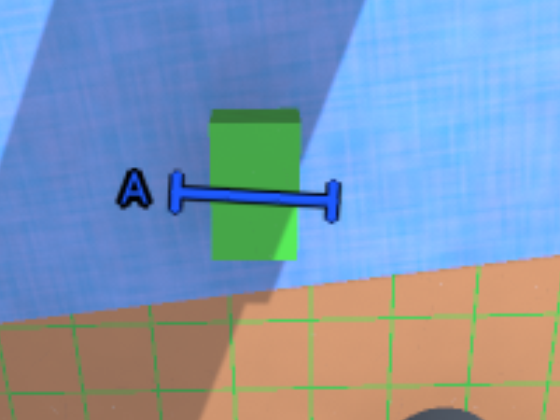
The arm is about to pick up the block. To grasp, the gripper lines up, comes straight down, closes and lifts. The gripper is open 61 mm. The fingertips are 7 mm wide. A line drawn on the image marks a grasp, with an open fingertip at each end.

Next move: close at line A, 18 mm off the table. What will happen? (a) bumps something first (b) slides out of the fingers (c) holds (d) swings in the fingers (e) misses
c
